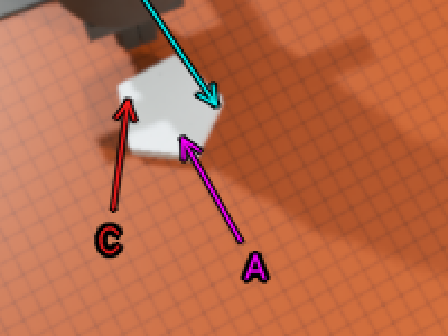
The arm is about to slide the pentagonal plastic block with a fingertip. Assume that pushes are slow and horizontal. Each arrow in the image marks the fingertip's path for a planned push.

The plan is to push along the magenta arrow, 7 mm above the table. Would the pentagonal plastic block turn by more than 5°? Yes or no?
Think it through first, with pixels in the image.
The push goes from [240, 241] to [182, 139].
In the image, it goes mostly up.
The center of mass is at [168, 111].
The push's line passes through the center of mass.
Pushing up, through the center of mass, slides it with almost no turn.
Answer: No
